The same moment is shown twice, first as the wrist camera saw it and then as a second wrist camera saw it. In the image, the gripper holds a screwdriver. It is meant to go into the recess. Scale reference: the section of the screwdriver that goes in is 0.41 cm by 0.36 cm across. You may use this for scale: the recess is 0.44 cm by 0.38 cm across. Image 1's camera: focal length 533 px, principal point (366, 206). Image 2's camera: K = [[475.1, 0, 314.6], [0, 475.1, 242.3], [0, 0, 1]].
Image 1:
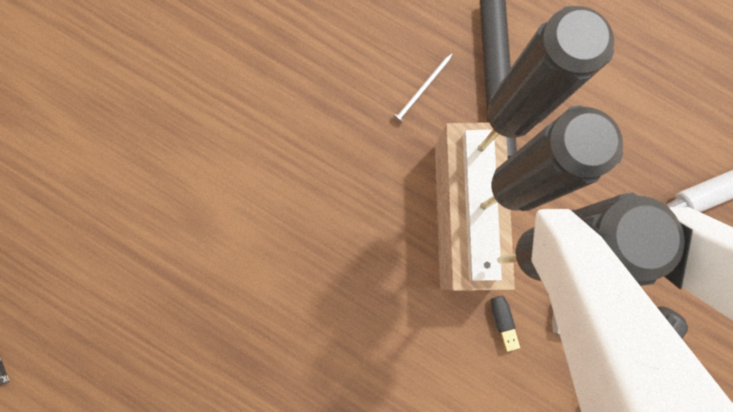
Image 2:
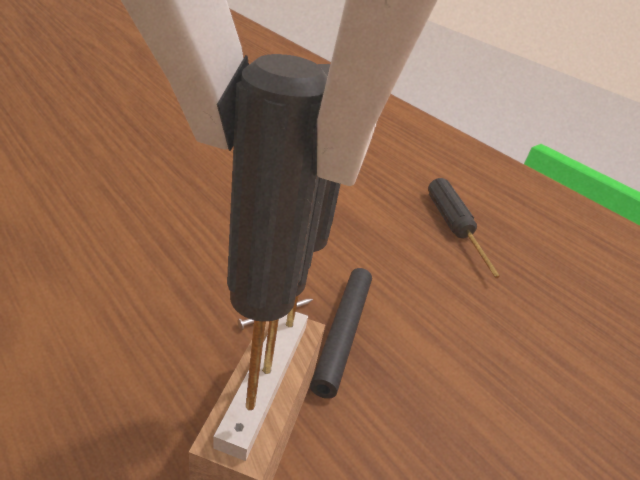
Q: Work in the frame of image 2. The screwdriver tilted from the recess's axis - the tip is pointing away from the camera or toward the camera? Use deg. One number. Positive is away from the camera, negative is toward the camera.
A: 0

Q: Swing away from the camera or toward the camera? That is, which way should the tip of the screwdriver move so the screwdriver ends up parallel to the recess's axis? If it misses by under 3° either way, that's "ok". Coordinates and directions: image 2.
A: ok
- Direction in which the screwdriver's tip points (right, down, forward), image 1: [-0.01, 0.14, 0.99]
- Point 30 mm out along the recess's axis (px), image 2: (242, 386)
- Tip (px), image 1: (500, 260)
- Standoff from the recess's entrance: 15 mm
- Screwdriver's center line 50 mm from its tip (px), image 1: (531, 255)

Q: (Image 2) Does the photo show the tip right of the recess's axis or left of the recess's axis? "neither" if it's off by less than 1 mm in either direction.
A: Right

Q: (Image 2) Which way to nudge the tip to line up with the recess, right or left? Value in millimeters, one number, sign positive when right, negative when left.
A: -4
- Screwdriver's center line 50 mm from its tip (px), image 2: (259, 326)
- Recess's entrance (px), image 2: (239, 427)
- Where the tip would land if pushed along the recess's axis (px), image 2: (248, 425)
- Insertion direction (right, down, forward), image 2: [-0.15, 0.78, 0.61]

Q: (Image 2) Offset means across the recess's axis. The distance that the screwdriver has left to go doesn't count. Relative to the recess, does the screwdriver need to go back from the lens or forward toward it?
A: Forward toward the lens, 1 mm.
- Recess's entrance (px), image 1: (487, 265)
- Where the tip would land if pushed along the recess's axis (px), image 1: (493, 261)
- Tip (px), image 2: (250, 406)
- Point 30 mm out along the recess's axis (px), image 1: (501, 263)
